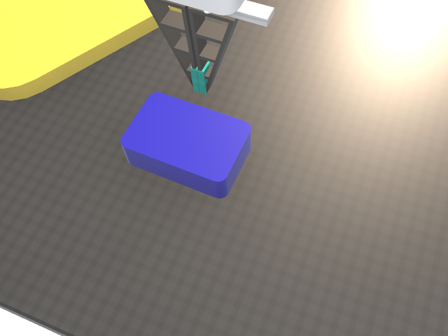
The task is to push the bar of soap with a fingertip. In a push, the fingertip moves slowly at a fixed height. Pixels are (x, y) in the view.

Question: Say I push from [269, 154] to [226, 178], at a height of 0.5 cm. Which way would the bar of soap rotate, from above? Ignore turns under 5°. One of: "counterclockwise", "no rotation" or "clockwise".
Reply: clockwise
